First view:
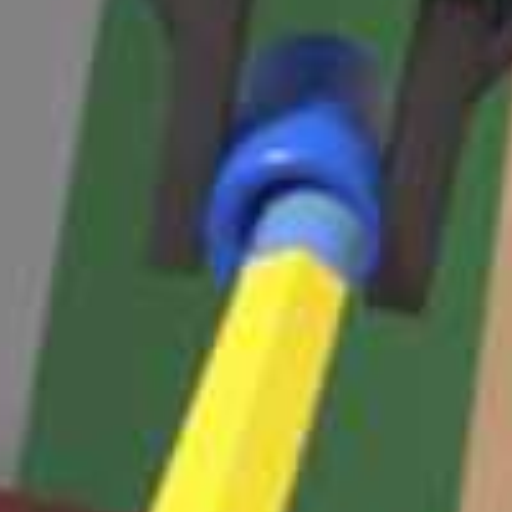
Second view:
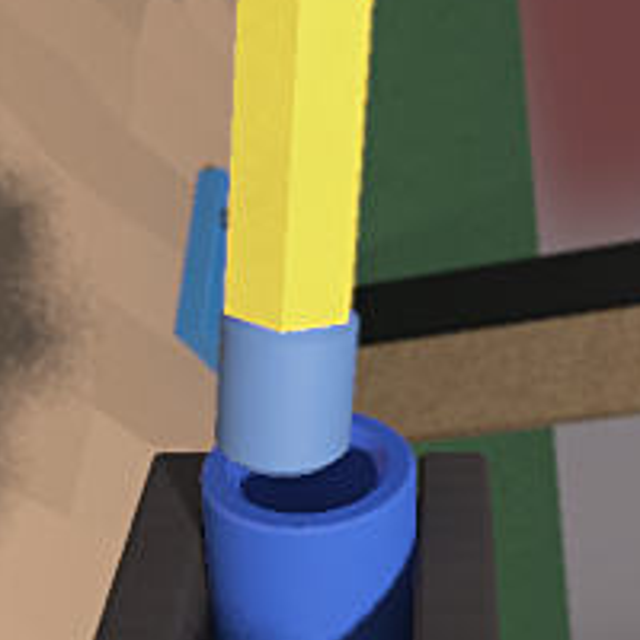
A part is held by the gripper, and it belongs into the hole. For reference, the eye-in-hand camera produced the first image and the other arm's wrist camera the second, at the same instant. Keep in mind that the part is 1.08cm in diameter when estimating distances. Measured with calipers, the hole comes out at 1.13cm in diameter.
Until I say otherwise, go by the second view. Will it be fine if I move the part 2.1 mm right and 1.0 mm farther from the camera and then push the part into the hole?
No. Tilt the part's rear end 6 degrees left and 5 degrees closer to the camera, pivoting on its leading end. Then make that move, and guide it straight in.
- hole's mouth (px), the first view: (293, 235)
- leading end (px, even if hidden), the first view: (313, 236)
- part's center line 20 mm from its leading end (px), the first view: (279, 339)
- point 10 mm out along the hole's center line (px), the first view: (287, 276)
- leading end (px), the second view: (281, 448)
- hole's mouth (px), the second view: (308, 463)
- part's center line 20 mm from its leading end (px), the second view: (295, 213)
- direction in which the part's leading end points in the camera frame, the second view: [-0.07, 0.97, 0.23]
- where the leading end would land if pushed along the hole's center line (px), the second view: (283, 472)
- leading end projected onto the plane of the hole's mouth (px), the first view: (314, 227)
